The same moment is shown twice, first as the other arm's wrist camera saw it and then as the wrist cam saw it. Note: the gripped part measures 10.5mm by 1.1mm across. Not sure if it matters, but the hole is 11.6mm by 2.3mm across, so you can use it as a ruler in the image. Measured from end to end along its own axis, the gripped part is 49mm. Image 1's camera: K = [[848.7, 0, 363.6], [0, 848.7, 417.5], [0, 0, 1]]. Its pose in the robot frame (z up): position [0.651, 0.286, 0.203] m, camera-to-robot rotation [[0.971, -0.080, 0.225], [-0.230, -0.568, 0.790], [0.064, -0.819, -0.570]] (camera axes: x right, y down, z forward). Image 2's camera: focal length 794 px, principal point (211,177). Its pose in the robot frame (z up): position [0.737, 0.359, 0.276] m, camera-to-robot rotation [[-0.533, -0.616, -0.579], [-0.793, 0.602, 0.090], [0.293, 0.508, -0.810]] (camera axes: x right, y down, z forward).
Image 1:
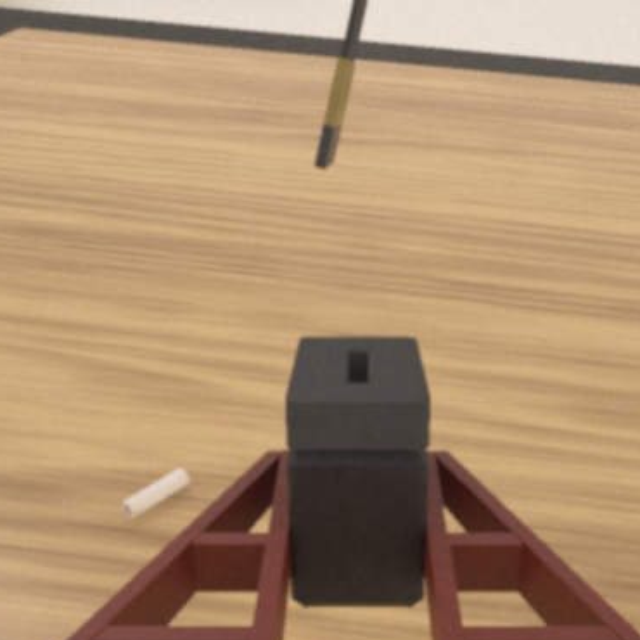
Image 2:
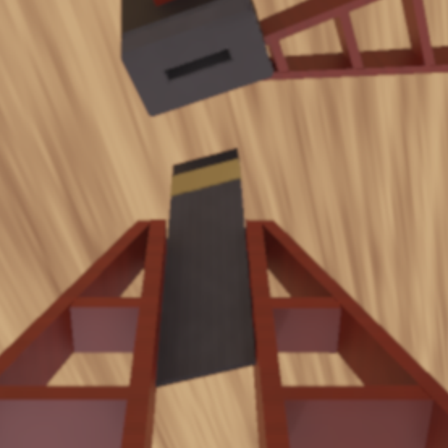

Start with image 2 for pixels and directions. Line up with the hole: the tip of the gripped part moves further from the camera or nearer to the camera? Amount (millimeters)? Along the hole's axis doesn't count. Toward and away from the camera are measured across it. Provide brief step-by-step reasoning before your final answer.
Image 2: leading end at (206,159), hole at (198,65)
Image 1: leading end at (324,164), hole at (358,365)
Let g be the gap along the axis, d the offset away from image 2's camera, and s the offset to the right in image 2
s ≈ -0.8 mm
In image 2 it looks 14.3 mm out along the axis: 0.53 g + 0.85 d = 14.3
In image 1 it looks 20.3 mm out along the axis: 0.95 g + 0.07 d - 0.29 s = 20.3
Solving: g = 20.8 mm, d = 3.8 mm
=> 3.8 mm nearer
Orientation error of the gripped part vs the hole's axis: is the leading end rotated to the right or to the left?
Right
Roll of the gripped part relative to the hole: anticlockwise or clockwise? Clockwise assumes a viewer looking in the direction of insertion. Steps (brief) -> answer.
Across its leading end, its midline runs from (173,167) to (238,150)
Matched to the hole, that would run from (174,169) to (238,148)
So it's rolled about 3° clockwise
=> Clockwise
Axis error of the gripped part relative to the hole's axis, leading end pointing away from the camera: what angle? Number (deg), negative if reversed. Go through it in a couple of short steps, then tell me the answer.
Leading end at (206,159)
30 mm back along its center line: (205,267)
If it were straight, that would be at (225,307)
The difference has a component of 37.7 px nearer to the camera
At about 5.46 px/mm, that's 37.7 / 5.46 = 6.9 mm
Its rear end leans asin(6.9 / 30) = 13° that way, so its leading end points further from the camera
=> +13
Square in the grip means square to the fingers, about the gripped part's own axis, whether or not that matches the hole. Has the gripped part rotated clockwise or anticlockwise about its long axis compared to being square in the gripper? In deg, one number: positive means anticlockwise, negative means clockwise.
+17
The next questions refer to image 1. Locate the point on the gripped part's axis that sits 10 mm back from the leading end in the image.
(347,61)
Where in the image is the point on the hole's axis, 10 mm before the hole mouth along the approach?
(358,273)
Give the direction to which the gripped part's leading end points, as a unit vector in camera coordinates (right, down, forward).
[-0.24, 0.91, 0.34]
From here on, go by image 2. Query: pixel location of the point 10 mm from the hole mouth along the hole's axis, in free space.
(202,98)
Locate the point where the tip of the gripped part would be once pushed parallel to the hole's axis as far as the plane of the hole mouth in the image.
(196,84)
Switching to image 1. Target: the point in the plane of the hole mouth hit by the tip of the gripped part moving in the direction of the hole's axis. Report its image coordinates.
(326,360)
